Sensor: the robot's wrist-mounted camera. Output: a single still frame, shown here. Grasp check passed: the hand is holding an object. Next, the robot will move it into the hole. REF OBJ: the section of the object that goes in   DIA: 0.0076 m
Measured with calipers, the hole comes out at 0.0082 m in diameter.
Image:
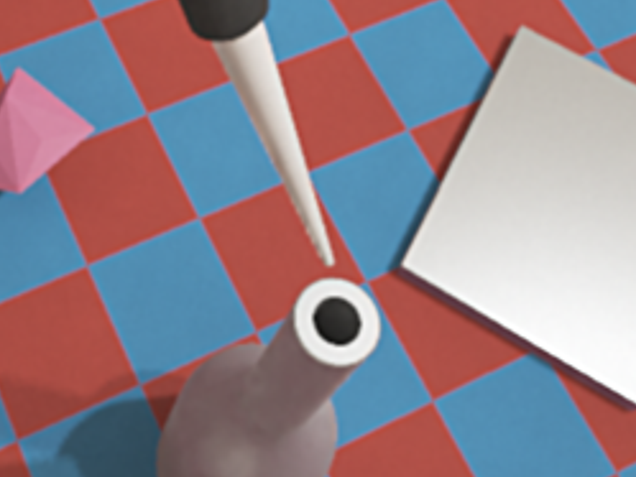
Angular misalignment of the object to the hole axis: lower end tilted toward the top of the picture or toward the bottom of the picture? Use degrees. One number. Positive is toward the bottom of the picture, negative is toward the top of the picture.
20
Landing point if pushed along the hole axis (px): (315, 281)
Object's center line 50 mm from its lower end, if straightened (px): (412, 133)
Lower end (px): (328, 261)
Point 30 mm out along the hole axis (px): (382, 262)
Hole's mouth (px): (337, 321)

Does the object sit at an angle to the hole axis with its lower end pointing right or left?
Right
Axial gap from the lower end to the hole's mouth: 10.1 mm
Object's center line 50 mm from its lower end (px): (237, 33)

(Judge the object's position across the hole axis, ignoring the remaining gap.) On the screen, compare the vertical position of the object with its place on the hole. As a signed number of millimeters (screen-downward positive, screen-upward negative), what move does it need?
+6.4 mm

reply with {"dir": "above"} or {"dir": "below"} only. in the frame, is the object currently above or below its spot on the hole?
{"dir": "above"}
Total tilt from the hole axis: 31°
